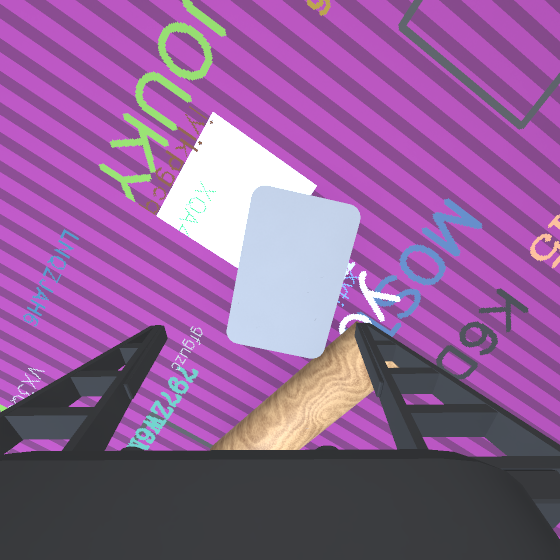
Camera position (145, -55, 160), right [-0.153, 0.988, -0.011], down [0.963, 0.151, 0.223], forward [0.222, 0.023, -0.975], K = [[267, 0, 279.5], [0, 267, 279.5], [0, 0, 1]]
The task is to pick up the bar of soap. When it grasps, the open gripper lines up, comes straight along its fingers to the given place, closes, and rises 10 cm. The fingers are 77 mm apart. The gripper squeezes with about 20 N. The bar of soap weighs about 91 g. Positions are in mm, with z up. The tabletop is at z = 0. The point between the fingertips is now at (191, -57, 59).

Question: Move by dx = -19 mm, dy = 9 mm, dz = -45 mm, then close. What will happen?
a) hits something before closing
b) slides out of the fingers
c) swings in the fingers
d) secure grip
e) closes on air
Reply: d
